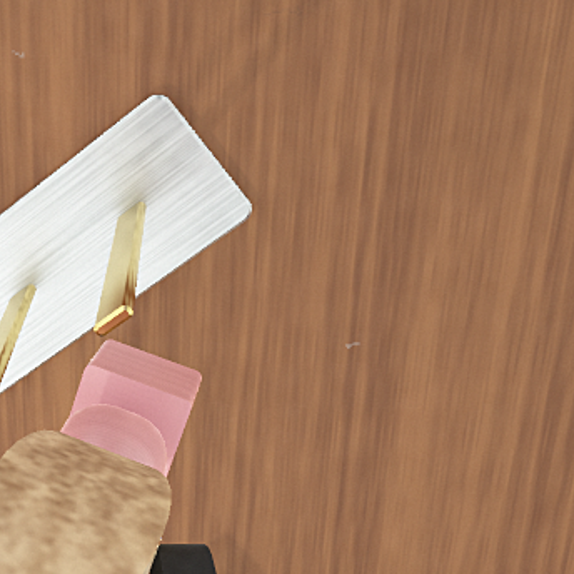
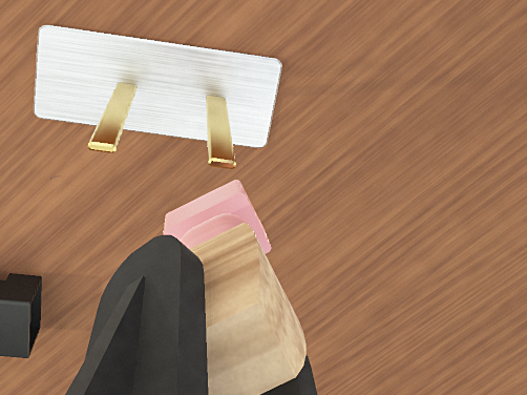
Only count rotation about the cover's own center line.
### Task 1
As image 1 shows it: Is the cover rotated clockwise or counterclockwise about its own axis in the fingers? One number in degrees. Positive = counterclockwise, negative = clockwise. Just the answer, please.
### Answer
-17

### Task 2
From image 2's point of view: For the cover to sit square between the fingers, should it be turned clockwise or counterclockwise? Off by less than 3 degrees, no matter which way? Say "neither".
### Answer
Counterclockwise

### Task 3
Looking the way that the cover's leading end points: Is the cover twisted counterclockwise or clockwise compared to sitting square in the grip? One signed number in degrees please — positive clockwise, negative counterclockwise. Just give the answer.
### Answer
17

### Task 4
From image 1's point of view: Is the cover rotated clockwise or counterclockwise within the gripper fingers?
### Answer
Clockwise
